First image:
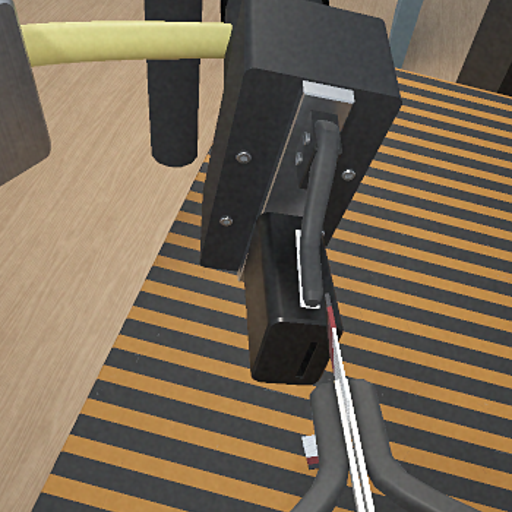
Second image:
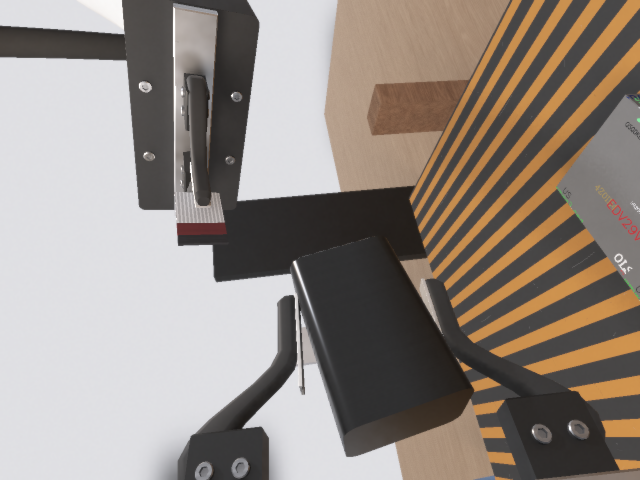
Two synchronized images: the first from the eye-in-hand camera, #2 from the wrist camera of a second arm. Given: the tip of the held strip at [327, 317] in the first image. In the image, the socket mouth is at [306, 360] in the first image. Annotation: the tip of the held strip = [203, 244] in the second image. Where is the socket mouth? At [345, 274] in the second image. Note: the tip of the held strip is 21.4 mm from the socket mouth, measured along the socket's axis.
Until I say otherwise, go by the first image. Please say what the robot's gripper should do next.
Twist the held strip 20° clockwise, as seen from its rear end. Shift the held strip 7.4 mm left and 42.7 mm to the far side. Then slide it straight in.

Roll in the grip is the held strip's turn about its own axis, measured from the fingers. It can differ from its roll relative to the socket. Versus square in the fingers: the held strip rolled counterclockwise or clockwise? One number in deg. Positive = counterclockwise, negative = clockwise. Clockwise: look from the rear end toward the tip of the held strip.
0
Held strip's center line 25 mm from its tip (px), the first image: [346, 410]
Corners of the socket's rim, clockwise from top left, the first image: [311, 342], [318, 343], [302, 377], [296, 376]
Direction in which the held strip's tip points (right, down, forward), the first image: [-0.09, -0.74, 0.66]
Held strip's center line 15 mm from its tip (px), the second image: [200, 214]
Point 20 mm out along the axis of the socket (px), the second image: [327, 233]
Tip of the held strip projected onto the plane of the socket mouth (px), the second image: [210, 294]
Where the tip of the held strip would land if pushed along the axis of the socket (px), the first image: [315, 255]
